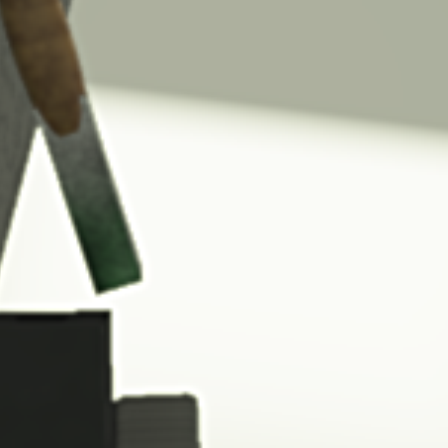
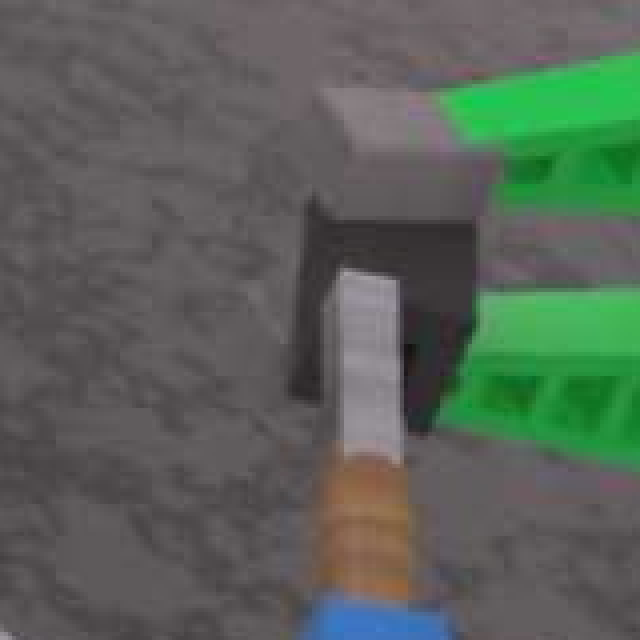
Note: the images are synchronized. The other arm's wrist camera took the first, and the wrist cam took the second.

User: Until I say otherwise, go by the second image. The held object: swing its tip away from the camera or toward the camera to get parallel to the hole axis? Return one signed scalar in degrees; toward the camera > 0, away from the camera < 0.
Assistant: -18
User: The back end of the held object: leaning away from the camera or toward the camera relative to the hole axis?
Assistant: away
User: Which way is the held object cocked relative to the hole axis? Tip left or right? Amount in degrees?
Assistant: left, 3 degrees
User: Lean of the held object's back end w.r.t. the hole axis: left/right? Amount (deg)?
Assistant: right, 3 degrees
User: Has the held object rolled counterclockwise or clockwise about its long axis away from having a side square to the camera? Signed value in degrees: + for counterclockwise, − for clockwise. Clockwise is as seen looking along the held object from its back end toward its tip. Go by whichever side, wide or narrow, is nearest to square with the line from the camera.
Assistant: -20
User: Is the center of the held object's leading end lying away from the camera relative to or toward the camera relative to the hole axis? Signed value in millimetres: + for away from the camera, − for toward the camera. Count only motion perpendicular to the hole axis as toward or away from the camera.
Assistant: -7.7
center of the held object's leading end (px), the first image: (120, 283)
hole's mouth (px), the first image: (39, 318)
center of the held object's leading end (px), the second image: (358, 292)
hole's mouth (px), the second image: (382, 360)
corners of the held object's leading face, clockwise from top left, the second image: (340, 268), (396, 279), (377, 315), (321, 304)
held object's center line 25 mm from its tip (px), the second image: (364, 566)
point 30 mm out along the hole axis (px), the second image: (371, 603)
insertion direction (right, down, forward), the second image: [-0.04, -0.53, 0.85]
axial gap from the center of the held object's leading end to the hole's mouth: 2.4 mm
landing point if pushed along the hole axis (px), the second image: (359, 275)
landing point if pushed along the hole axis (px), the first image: (121, 310)
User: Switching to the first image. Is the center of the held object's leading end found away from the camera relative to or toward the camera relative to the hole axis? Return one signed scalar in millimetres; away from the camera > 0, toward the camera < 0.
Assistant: +3.6
